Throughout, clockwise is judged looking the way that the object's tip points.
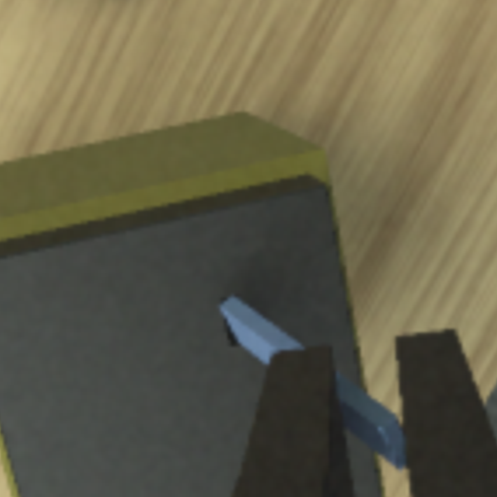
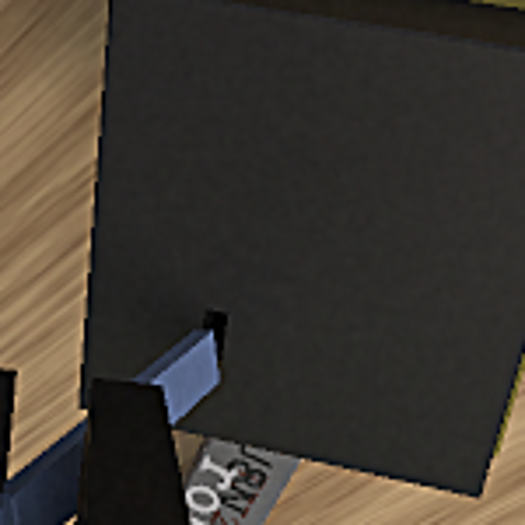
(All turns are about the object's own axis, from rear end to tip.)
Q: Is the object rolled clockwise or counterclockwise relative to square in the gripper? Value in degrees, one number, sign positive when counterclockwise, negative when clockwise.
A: +16.3
